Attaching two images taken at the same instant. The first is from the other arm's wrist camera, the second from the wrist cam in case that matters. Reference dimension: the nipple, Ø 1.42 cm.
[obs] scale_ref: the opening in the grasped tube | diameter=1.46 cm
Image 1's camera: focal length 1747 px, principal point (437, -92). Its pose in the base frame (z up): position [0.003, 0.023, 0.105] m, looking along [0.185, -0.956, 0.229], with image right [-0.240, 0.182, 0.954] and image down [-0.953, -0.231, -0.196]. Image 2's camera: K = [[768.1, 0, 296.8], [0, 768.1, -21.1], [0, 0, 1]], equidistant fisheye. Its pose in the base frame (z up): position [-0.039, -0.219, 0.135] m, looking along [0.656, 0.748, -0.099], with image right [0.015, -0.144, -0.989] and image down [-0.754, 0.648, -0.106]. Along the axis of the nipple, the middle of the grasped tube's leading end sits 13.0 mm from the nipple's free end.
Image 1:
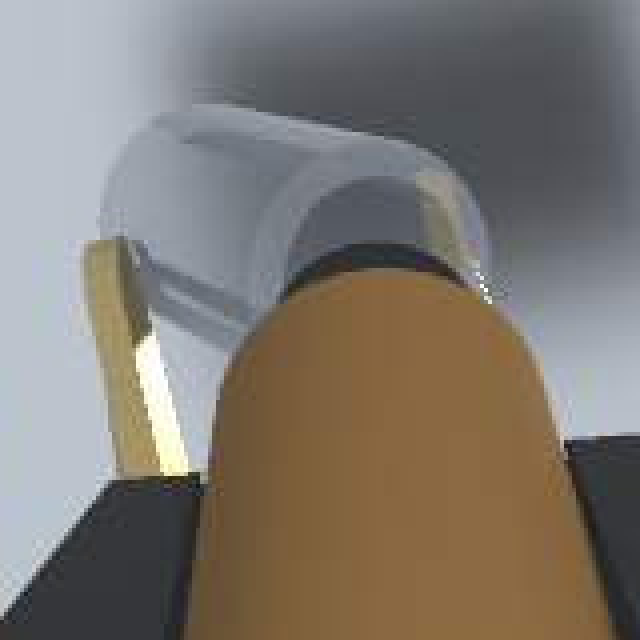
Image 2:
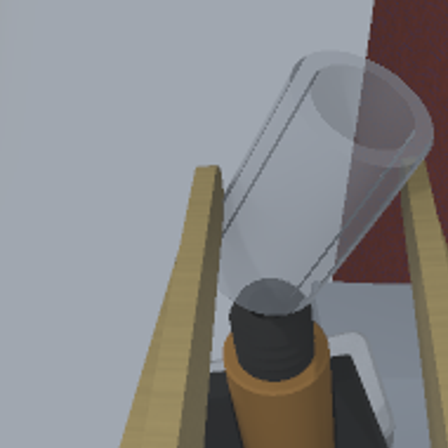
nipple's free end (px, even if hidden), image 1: (374, 326)
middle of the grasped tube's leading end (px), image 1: (375, 275)
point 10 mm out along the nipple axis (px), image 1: (370, 270)
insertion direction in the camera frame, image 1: [0.06, 0.16, -0.98]
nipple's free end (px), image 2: (269, 303)
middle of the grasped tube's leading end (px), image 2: (261, 260)
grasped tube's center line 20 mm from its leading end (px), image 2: (314, 181)
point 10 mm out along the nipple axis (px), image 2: (263, 264)
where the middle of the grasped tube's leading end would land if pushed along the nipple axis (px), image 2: (268, 310)
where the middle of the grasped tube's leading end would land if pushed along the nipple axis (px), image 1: (380, 348)
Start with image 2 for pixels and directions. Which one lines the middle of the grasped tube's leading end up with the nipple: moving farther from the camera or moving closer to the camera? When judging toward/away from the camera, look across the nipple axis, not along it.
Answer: farther
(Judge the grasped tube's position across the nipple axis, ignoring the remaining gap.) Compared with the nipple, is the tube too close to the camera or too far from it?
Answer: Too close
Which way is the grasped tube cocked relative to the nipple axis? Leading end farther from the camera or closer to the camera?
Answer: farther
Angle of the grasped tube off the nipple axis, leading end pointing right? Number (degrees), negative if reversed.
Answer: -25.1
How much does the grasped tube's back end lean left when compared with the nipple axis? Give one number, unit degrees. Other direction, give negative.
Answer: -25.1
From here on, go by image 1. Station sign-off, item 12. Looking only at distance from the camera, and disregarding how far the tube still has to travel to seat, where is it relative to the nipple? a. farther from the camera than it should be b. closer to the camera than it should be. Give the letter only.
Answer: a
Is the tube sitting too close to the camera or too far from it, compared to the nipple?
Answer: Too far
